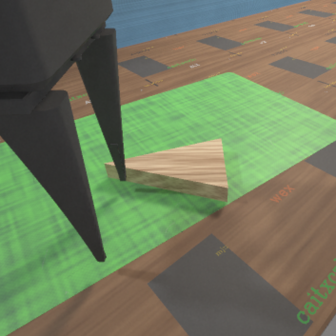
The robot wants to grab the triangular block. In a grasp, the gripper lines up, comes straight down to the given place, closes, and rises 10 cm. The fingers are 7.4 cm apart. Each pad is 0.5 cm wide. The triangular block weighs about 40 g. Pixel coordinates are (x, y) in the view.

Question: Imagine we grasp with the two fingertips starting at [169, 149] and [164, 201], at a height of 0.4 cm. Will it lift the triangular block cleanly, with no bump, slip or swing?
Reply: Yes
